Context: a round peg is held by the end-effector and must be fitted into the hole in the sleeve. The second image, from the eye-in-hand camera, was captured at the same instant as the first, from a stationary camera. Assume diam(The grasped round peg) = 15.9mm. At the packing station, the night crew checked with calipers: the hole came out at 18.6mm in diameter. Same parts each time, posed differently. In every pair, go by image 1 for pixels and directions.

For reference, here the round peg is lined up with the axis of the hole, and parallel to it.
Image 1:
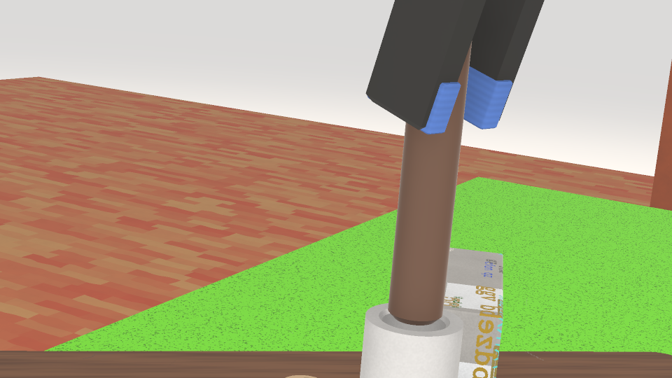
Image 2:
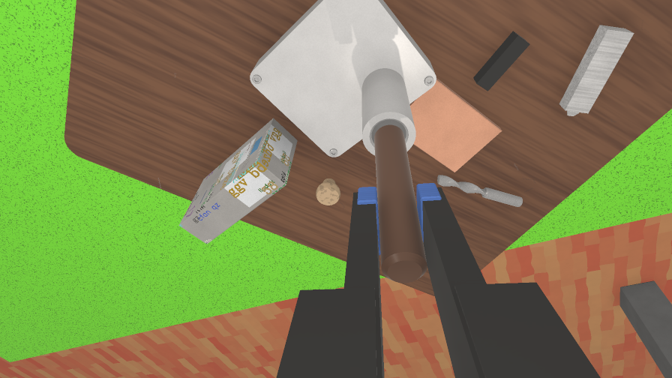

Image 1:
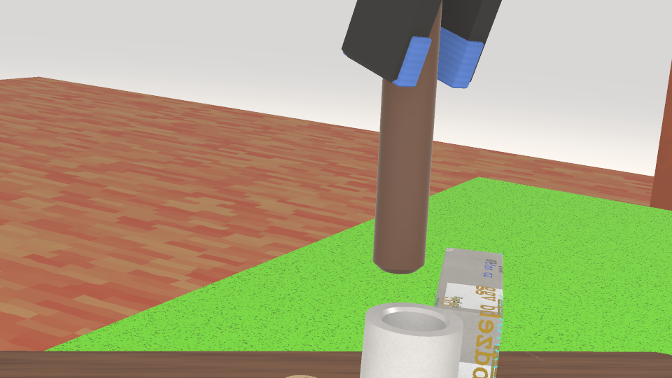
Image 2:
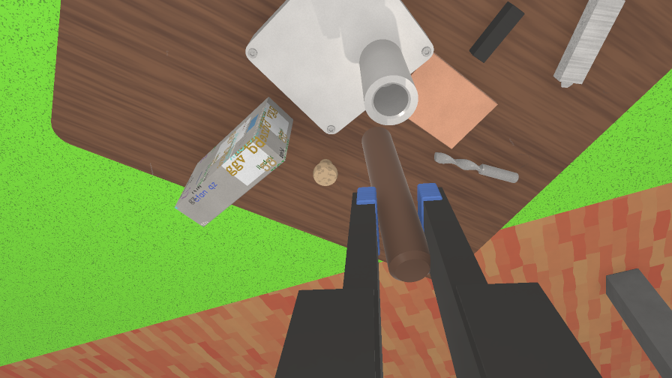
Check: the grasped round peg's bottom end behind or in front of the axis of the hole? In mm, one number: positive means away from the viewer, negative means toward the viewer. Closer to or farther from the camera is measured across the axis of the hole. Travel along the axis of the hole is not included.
17

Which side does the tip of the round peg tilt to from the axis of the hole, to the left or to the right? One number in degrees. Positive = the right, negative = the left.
1.9
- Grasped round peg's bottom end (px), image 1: (398, 267)
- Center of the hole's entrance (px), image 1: (414, 318)
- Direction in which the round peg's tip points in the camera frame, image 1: [-0.04, 0.97, 0.26]
